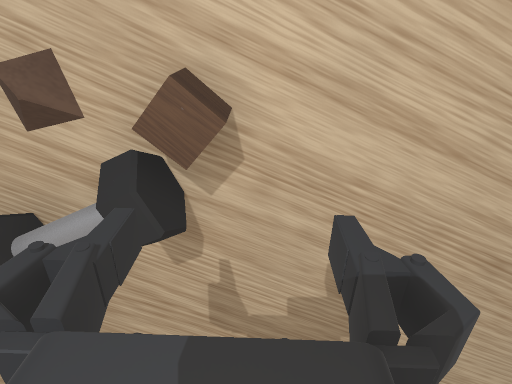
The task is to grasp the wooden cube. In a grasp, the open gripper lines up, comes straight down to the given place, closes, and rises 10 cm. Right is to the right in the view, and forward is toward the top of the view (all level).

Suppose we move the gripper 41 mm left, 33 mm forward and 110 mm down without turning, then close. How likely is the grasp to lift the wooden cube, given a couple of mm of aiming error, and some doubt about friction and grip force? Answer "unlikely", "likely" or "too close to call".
likely

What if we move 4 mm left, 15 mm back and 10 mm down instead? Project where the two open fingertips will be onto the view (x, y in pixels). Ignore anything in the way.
(143, 242) and (315, 248)

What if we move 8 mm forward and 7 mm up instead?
(129, 220) and (336, 227)

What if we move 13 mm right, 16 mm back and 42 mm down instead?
(191, 210) and (337, 215)

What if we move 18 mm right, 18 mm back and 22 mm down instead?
(193, 233) and (354, 239)

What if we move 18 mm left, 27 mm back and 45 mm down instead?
(142, 224) and (280, 228)

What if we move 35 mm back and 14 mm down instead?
(159, 268) and (318, 274)

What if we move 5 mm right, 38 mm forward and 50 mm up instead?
(54, 215) and (408, 227)

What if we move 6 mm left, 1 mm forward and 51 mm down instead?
(159, 177) and (304, 182)
